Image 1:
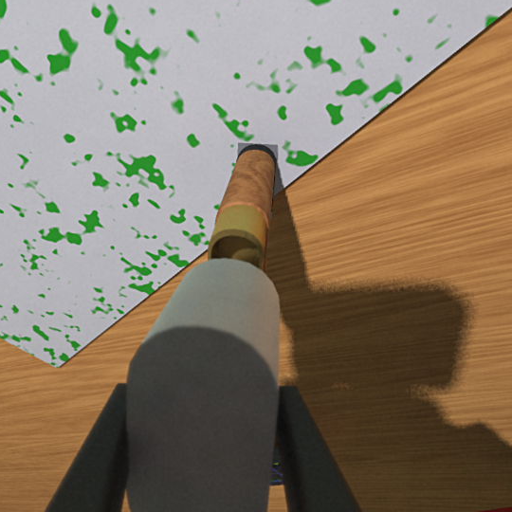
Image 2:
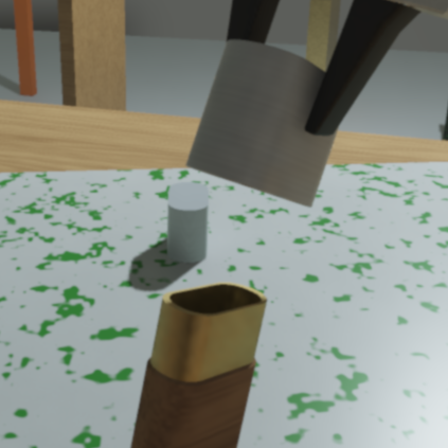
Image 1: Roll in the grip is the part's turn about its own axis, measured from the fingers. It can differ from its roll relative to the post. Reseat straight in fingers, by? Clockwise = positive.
-2°
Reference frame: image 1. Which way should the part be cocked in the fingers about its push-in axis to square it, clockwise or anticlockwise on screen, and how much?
anticlockwise, 2°
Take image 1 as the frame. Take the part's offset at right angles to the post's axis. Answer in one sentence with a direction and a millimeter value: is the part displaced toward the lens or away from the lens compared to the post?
It is displaced 2.1 mm toward the lens.
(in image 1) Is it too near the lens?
Yes
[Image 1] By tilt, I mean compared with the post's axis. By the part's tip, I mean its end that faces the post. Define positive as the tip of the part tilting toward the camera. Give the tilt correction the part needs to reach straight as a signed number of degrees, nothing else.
12
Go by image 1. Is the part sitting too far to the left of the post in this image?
No
